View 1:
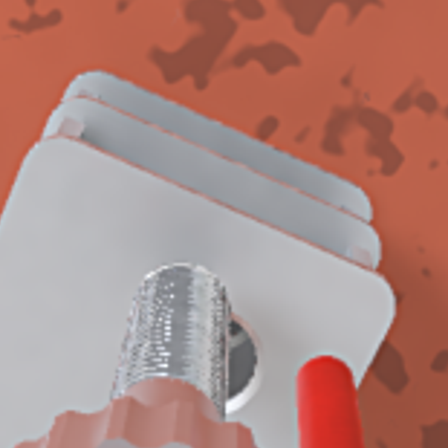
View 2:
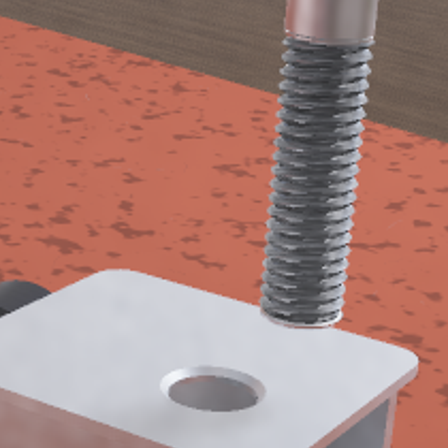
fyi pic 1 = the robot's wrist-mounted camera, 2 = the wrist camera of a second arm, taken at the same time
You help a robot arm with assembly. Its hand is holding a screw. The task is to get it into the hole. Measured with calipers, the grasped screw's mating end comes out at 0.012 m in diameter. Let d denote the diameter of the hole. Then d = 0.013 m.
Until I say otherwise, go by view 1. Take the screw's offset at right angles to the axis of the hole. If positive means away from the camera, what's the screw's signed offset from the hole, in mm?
-11 mm

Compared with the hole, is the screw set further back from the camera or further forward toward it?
Further forward

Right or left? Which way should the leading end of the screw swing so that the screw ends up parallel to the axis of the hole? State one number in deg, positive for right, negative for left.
0

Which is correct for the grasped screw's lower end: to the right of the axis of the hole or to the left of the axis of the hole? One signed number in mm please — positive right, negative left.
-4

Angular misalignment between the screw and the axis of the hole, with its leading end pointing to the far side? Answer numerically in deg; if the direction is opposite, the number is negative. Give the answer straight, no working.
0
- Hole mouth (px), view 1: [206, 362]
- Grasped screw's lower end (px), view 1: [182, 307]
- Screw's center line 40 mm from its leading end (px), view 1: [163, 434]
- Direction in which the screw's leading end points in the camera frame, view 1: [0.07, -0.42, 0.90]
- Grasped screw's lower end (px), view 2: [300, 315]
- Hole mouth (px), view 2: [213, 388]
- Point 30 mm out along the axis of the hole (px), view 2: [228, 187]
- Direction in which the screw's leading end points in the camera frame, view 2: [-0.05, 0.91, 0.42]
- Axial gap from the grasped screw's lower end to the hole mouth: 12 mm
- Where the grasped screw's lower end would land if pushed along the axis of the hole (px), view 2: [292, 389]
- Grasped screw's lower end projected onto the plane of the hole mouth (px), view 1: [186, 279]
